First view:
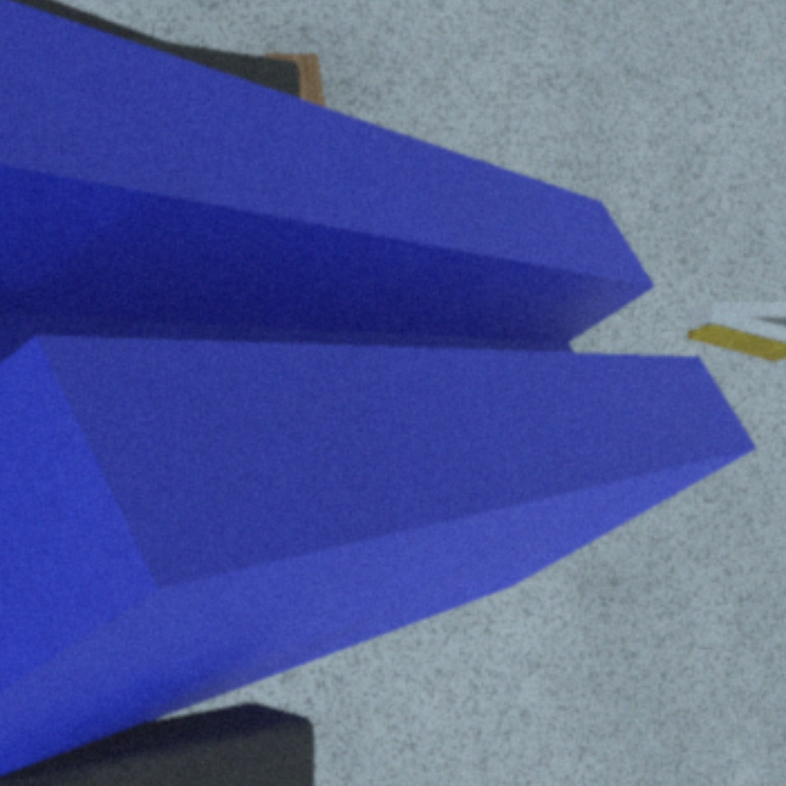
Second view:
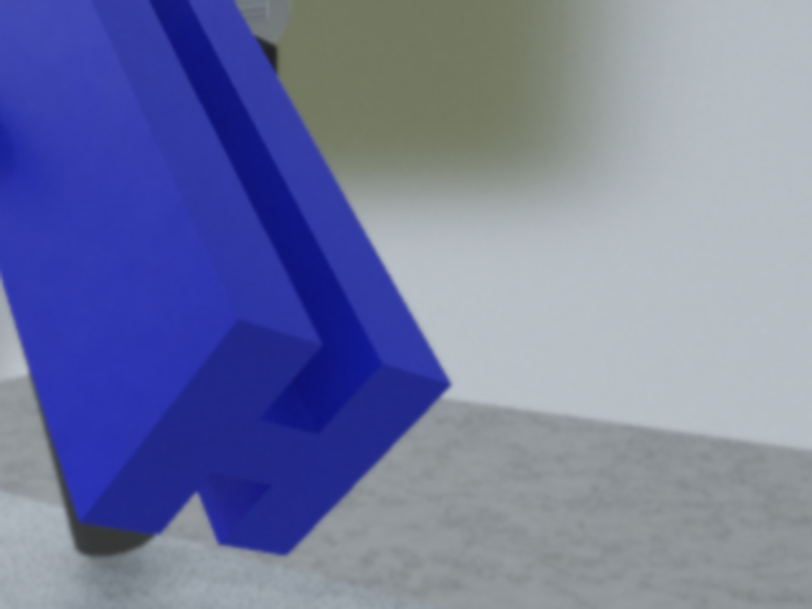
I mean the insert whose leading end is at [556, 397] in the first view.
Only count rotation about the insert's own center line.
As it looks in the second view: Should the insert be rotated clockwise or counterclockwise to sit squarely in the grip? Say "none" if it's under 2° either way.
Counterclockwise
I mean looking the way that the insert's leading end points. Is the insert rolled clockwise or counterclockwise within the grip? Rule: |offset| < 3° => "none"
Counterclockwise
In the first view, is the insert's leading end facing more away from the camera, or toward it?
Away
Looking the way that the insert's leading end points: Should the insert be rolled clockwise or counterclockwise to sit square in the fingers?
Clockwise
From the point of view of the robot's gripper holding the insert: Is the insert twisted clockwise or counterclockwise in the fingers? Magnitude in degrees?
30° counterclockwise
